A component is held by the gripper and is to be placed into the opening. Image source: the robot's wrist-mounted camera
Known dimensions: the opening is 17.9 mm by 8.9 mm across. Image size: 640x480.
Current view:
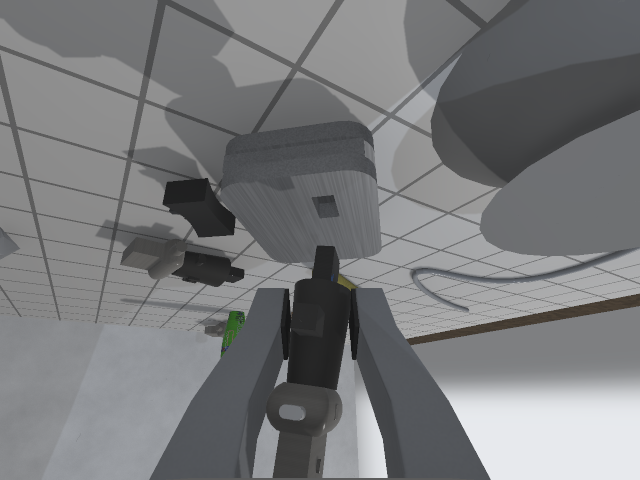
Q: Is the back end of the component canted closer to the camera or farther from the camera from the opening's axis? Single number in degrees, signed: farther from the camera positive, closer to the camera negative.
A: 1
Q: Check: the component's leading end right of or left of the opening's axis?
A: right
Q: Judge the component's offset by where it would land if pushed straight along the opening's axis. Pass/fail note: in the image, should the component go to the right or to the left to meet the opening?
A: To the left
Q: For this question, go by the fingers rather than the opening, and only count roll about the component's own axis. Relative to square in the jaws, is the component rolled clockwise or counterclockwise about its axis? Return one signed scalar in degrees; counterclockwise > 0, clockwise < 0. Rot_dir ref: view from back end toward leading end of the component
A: 10
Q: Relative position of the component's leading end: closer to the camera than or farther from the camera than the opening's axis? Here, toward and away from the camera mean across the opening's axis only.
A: closer
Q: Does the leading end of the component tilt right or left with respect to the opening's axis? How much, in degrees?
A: 8° right
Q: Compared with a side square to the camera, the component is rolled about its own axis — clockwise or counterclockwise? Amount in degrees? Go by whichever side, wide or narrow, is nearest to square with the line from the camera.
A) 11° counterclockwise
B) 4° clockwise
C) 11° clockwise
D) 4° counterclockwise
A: A
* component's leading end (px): [328, 253]
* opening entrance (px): [326, 207]
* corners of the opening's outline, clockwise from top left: [311, 197], [333, 194], [339, 216], [319, 218]
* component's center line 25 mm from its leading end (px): [320, 319]
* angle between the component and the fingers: 32°
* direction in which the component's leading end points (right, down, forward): [0.13, -0.91, 0.40]
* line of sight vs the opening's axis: 60°
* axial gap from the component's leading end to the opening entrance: 21.6 mm
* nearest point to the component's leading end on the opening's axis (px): [327, 256]
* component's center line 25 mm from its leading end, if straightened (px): [330, 320]
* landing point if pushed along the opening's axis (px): [327, 204]
